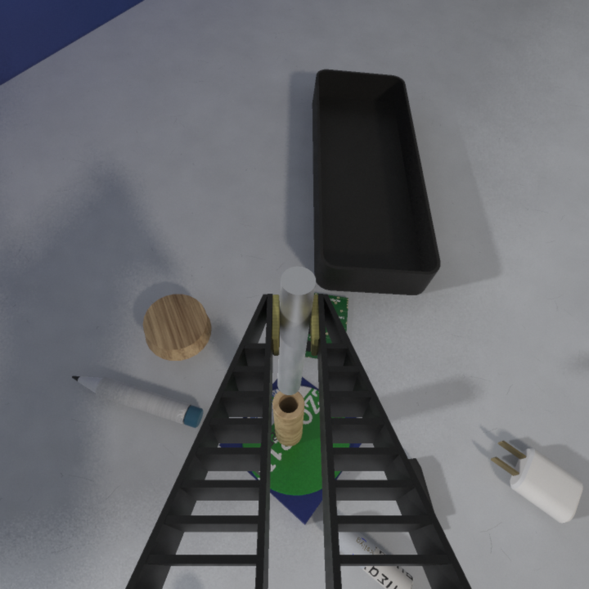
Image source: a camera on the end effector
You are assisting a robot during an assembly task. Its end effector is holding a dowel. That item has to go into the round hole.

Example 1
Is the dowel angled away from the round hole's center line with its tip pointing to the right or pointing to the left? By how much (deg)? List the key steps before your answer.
Tip at (289, 384)
50 mm back along its center line: (293, 330)
If it were straight, that would be at (288, 330)
The difference has a component of 4.9 px to the right
At about 2.8 px/mm, that's 4.9 / 2.8 = 1.8 mm
Its rear end leans asin(1.8 / 50) = 2° that way, so its tip points to the left
Answer: 2 degrees left

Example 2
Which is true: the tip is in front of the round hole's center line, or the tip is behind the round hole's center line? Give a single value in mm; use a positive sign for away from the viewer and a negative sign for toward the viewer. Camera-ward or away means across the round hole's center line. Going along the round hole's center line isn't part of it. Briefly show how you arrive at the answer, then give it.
Tip at (289, 384), round hole at (288, 403)
Gap along the axis ≈ 38.9 mm
Pushed straight in, it lands at (289, 411)
Its miss has a component of 8.5 px toward the viewer
Scale that way ≈ 1.83 px/mm
Offset = 8.5 / 1.83 = 4.6 mm
Answer: -4.6

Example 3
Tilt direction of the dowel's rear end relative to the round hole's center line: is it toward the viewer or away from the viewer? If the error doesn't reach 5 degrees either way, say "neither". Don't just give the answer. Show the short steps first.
Tip at (289, 384)
50 mm back along its center line: (293, 330)
If it were straight, that would be at (288, 330)
The difference has a component of 0.2 px away from the viewer
At about 2.46 px/mm, that's 0.2 / 2.46 = 0.1 mm
Its rear end leans asin(0.1 / 50) = 0° that way
Answer: neither
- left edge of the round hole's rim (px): (278, 403)
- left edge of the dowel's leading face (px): (277, 384)
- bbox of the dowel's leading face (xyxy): [277, 373, 300, 395]
